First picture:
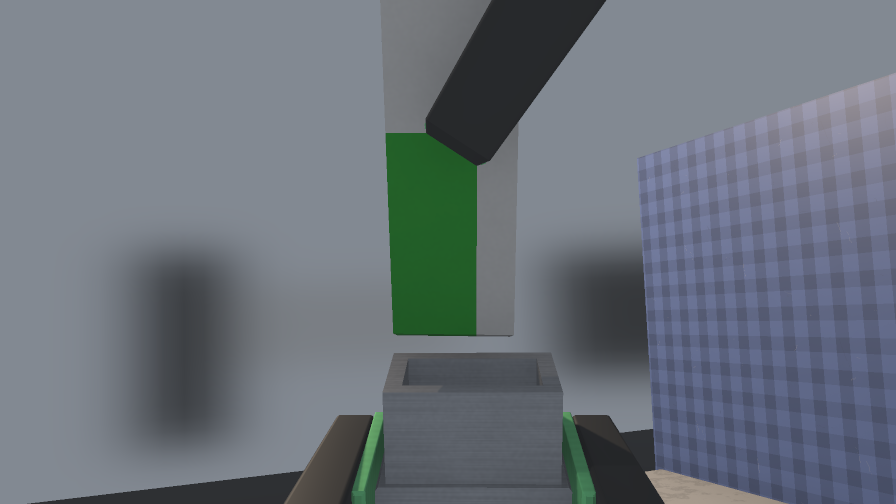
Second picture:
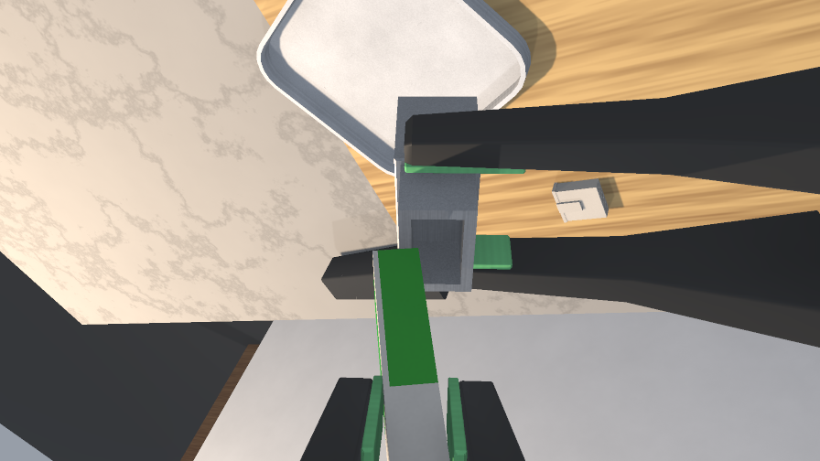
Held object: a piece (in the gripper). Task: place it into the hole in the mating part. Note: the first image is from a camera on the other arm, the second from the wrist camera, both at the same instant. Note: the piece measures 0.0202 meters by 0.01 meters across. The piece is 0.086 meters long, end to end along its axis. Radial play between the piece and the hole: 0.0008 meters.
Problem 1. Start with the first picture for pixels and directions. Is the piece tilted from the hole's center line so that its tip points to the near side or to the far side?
far side

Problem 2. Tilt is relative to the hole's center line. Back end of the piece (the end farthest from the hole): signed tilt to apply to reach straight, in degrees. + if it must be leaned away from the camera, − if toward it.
7°

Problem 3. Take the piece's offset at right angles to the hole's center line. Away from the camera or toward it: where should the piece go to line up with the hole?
Toward it

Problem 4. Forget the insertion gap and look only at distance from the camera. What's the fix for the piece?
Move it toward the camera.

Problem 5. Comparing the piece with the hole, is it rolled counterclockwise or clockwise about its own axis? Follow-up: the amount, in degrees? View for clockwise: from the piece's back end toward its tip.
clockwise, 1 deg
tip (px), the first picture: (454, 324)
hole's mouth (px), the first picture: (472, 371)
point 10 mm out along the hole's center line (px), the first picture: (471, 312)
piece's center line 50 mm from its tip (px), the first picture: (452, 24)
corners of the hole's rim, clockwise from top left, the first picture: (408, 358), (536, 358), (543, 385), (401, 385)
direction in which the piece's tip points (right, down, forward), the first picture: [0.01, 0.94, 0.33]
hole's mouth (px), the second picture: (437, 253)
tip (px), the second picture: (395, 277)
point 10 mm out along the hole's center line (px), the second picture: (437, 287)
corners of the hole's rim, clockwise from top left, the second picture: (410, 219), (464, 219), (460, 284), (412, 283)
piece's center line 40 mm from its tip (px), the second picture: (413, 440)
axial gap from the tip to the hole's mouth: 0.0048 m
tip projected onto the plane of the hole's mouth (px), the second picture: (396, 261)
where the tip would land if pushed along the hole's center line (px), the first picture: (454, 351)
